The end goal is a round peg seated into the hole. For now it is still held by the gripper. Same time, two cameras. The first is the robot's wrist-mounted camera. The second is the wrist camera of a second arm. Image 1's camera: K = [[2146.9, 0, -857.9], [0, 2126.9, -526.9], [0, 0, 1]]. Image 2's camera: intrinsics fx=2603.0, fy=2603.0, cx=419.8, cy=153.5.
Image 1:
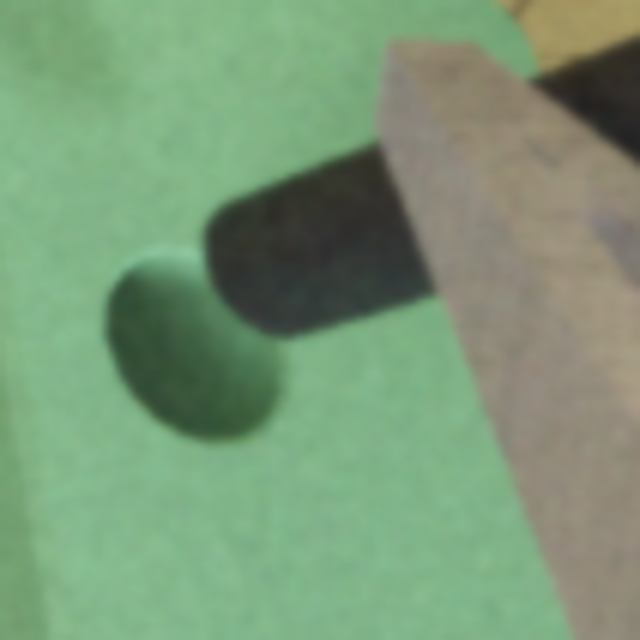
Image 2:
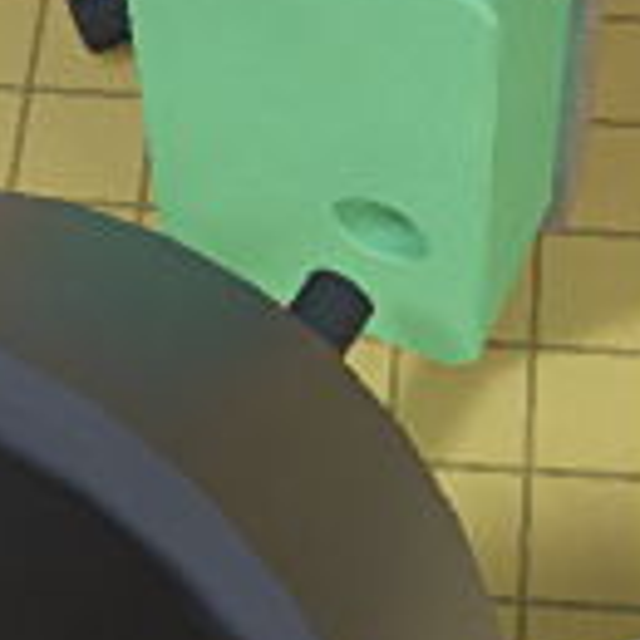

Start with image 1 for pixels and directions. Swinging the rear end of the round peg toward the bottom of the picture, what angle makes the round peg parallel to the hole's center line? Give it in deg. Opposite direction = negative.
-3
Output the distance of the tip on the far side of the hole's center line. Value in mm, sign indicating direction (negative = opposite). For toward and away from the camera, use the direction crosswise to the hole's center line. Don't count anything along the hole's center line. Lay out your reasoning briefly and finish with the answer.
Image 1: tip at (266, 267), hole at (196, 344)
Image 2: tip at (342, 293), hole at (380, 231)
Let g be the gap along the axis, d the offset away from image 1's camera, and s the offset downward in image 1
s ≈ -2.1 mm
In image 1 it looks 5.3 mm out along the axis: 0.51 g + 0.86 d + 0.01 s = 5.3
In image 2 it looks 7.3 mm out along the axis: 0.88 g + 0.28 d - 0.38 s = 7.3
Solving: g = 6.7 mm, d = 2.2 mm
=> 2.2
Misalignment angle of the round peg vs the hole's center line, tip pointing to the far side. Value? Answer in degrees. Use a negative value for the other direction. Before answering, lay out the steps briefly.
Tip at (266, 267)
20 mm back along its center line: (530, 173)
If it were straight, that would be at (484, 169)
The difference has a component of 38.3 px to the far side
At about 17.89 px/mm, that's 38.3 / 17.89 = 2.1 mm
Its rear end leans asin(2.1 / 20) = 6° that way, so its tip points to the near side
=> -6
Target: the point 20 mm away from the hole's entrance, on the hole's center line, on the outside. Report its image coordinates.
(394, 262)
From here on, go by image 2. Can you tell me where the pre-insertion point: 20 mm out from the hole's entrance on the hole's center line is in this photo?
(298, 394)
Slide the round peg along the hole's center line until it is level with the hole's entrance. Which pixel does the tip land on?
(368, 241)
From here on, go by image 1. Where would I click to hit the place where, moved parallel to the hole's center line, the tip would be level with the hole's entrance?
(207, 294)
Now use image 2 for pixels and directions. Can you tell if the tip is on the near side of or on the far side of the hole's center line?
far side
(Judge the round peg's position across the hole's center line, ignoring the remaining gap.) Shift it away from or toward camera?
Toward
